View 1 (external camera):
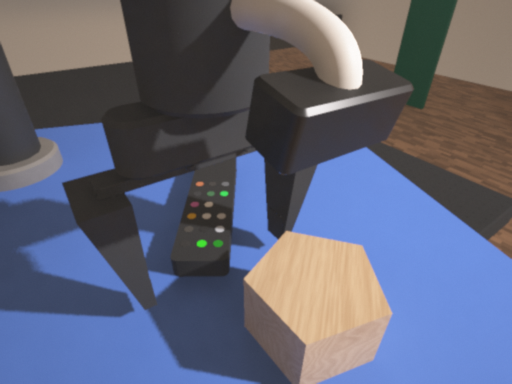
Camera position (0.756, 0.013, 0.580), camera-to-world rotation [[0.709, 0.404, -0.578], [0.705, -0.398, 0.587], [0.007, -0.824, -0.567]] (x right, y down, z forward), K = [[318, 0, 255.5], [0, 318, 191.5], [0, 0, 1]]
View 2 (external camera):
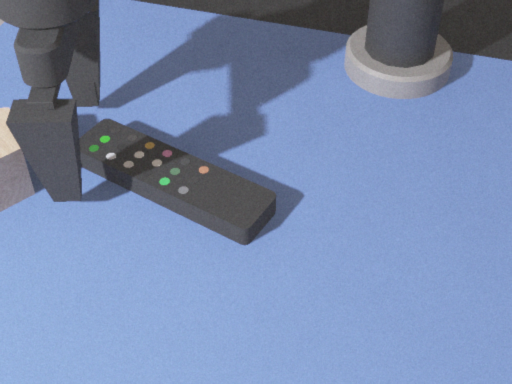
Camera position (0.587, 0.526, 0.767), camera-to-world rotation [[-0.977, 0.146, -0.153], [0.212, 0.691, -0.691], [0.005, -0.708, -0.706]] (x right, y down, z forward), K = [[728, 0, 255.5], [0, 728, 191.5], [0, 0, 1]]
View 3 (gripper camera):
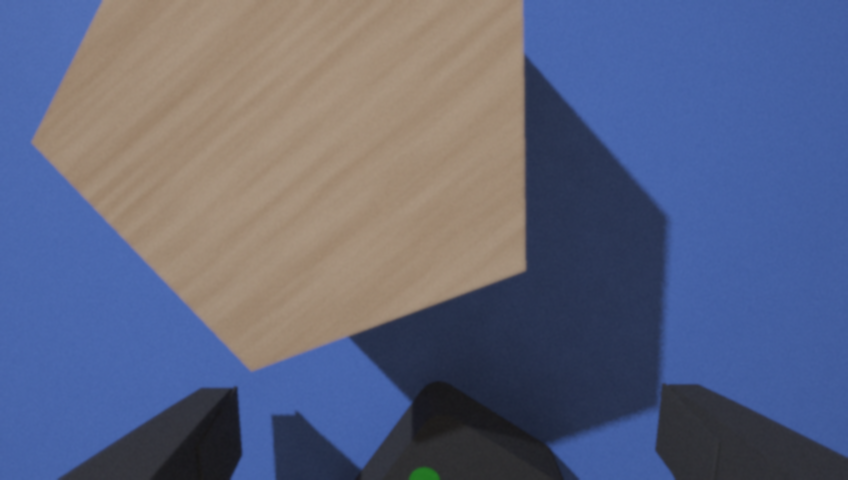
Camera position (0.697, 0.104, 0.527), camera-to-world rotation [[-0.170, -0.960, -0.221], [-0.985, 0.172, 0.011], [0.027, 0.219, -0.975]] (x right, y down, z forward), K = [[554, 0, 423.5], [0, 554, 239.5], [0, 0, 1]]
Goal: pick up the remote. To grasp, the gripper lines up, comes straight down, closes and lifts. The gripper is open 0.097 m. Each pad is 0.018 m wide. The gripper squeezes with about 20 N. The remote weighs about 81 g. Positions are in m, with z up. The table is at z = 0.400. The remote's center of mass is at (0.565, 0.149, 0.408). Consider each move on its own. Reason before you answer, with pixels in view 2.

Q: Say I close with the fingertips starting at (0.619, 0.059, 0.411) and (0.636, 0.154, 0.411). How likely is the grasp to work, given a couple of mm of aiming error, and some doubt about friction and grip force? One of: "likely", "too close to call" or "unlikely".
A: Open fingertips: (87, 106) and (69, 194)
Their height above the table: 0.011 m
Way in: clear.
The fingers overlap it by 0.005 m from their tips.
They meet a corner or a slope.
That's too steep for friction to hold.
Answer: unlikely

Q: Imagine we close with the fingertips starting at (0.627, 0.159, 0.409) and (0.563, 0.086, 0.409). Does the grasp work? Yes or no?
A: Open fingertips: (83, 199) and (163, 121)
Their height above the table: 0.009 m
Way in: clear.
The fingers overlap it by 0.007 m from their tips.
Width at the pads: 0.040 m
Once gripped, the pads press on it head-on.
Weight: about 81 g
Center of mass: (171, 177), 0.041 m horizontally from the middle of where it's gripped
The pads can hold that.
Answer: Yes

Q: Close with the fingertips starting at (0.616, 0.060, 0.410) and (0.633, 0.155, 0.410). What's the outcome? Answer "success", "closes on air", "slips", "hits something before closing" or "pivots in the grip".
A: Open fingertips: (91, 108) and (74, 196)
Their height above the table: 0.010 m
Way in: clear.
The fingers overlap it by 0.006 m from their tips.
They meet a corner or a slope.
That's too steep for friction to hold.
Answer: slips

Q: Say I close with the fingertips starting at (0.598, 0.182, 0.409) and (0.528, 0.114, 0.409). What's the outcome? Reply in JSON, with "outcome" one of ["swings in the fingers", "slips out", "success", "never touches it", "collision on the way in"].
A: Open fingertips: (129, 217) and (214, 139)
Their height above the table: 0.009 m
Way in: clear.
The fingers overlap it by 0.008 m from their tips.
Width at the pads: 0.040 m
Once gripped, the pads press on it head-on.
Weight: about 81 g
Center of mass: (171, 177), 0.002 m horizontally from the middle of where it's gripped
The pads can hold that.
Answer: {"outcome": "success"}

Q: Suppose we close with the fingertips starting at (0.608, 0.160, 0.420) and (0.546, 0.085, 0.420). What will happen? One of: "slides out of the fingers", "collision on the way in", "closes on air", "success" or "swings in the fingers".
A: Open fingertips: (108, 185) and (183, 106)
Their height above the table: 0.020 m
Way in: clear.
Between the pads: nothing. They close 0.004 m short of it.
Answer: closes on air

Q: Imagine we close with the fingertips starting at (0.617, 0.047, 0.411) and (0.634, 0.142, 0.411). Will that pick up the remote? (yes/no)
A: Open fingertips: (89, 98) and (71, 183)
Their height above the table: 0.011 m
Way in: clear.
The fingers overlap it by 0.006 m from their tips.
They only catch its edge, so the first finger pushes it aside.
Answer: no

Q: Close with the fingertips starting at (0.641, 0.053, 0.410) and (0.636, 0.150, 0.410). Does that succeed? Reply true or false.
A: Open fingertips: (58, 107) and (70, 191)
Their height above the table: 0.010 m
Way in: clear.
The fingers overlap it by 0.006 m from their tips.
They only catch its edge, so the first finger pushes it aside.
Answer: false
